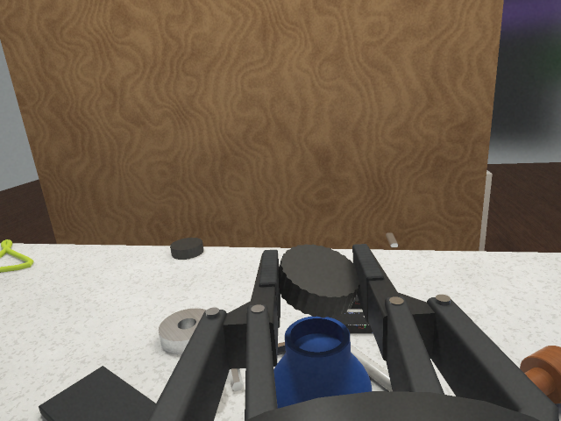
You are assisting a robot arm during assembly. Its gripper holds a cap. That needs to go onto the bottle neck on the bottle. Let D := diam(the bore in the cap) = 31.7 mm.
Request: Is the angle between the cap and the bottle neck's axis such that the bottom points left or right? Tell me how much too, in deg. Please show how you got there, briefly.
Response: Bottom at [314, 288]
10 mm back along its center line: [320, 270]
If it were straight, that would be at [313, 267]
The difference has a component of 6.2 px right
At about 2.31 px/mm, that's 6.2 / 2.31 = 2.7 mm
Its top leans asin(2.7 / 10) = 16° that way, so its bottom points left
Answer: 16 degrees left

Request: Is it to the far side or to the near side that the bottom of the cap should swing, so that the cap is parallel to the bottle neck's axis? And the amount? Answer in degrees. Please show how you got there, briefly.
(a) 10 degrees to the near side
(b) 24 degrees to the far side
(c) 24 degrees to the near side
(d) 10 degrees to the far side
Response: Bottom at [314, 288]
10 mm back along its center line: [320, 270]
If it were straight, that would be at [313, 267]
The difference has a component of 1.9 px to the near side
At about 1.07 px/mm, that's 1.9 / 1.07 = 1.8 mm
Its top leans asin(1.8 / 10) = 10° that way, so its bottom points to the far side
Answer: a
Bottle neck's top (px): [317, 334]
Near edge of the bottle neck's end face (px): [318, 355]
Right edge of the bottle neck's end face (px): [348, 333]
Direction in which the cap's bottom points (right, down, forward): [-0.19, 0.85, 0.49]
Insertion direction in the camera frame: [0.07, 0.95, 0.31]
